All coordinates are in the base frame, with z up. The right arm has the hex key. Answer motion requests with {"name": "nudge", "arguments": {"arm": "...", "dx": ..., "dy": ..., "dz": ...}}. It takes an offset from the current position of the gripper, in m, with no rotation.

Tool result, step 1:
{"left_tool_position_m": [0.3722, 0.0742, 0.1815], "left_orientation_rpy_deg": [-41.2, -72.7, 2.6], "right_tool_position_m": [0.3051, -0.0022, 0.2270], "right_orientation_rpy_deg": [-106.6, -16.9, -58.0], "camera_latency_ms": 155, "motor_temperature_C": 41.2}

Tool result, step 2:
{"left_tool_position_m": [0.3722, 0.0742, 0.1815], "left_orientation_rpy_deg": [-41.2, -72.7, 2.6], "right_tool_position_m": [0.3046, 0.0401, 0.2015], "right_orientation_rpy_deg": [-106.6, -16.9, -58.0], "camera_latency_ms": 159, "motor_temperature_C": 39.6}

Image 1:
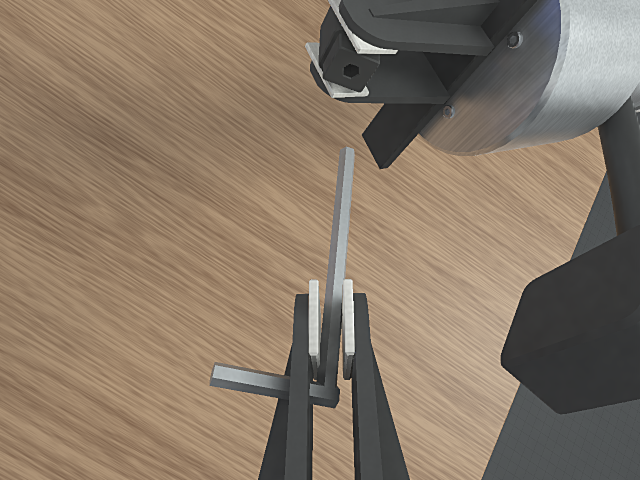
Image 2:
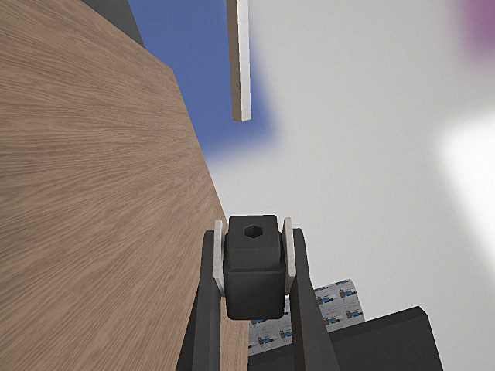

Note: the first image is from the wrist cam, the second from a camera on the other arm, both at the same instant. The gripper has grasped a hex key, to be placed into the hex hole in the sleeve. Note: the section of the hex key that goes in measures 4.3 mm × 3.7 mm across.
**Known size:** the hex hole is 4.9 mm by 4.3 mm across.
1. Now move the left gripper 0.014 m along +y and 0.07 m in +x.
{"name": "nudge", "arguments": {"arm": "left", "dx": 0.0700, "dy": 0.0140, "dz": 0.0000}}
